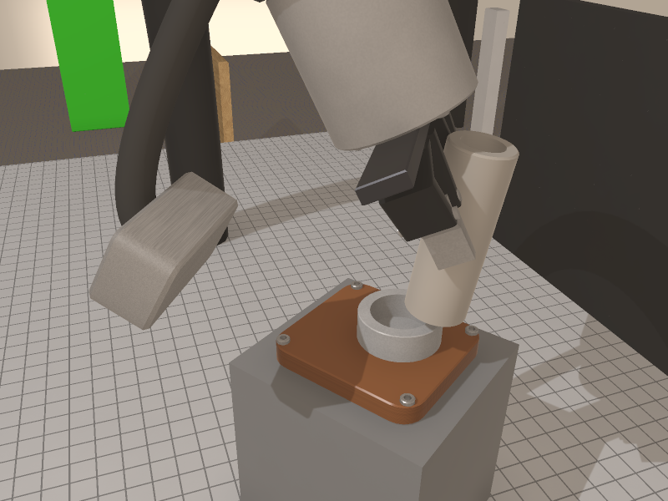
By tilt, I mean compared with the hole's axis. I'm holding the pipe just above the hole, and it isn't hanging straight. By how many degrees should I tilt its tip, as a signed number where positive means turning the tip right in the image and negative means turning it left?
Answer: 8°
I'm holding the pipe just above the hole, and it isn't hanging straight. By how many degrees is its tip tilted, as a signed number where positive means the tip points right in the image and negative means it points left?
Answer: -8°
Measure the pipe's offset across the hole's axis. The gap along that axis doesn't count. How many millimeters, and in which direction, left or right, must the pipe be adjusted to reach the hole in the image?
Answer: 15.2 mm, left
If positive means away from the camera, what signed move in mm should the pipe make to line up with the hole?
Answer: +5.9 mm
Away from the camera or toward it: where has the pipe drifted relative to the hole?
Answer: Toward it
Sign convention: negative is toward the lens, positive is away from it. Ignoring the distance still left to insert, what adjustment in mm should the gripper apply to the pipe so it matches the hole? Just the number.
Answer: 5.9
